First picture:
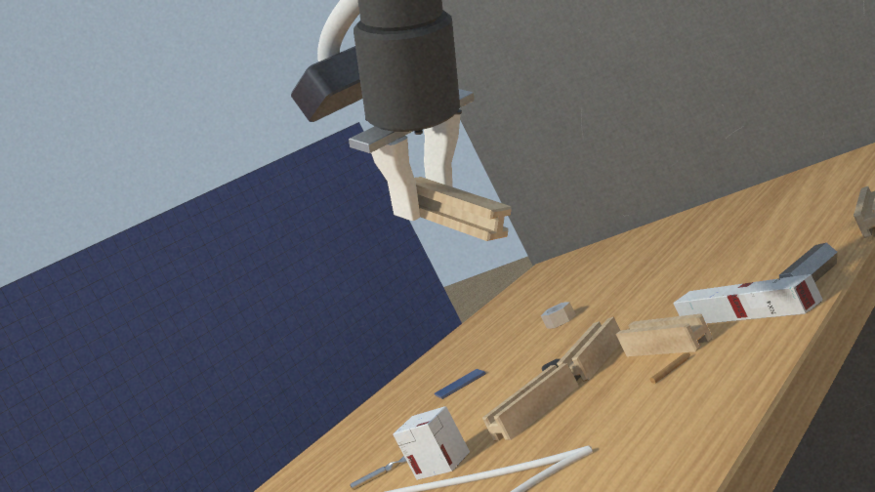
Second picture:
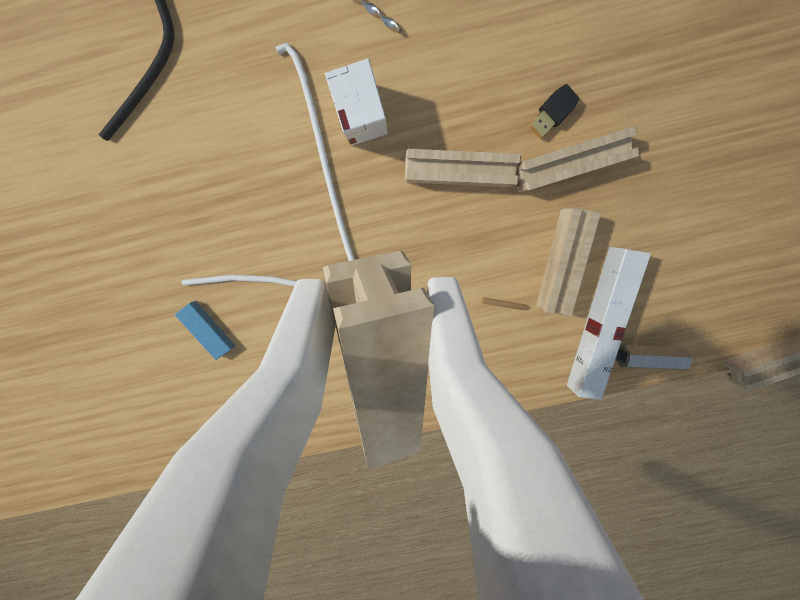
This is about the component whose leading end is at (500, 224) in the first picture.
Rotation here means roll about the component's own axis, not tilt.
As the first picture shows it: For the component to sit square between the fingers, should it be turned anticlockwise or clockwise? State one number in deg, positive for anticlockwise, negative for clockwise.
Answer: 17
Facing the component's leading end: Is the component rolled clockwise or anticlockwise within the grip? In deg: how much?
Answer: clockwise, 17 degrees
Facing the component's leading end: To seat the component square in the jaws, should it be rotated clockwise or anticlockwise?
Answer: anticlockwise
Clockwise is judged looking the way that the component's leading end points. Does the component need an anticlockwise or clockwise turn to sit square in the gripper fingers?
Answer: clockwise
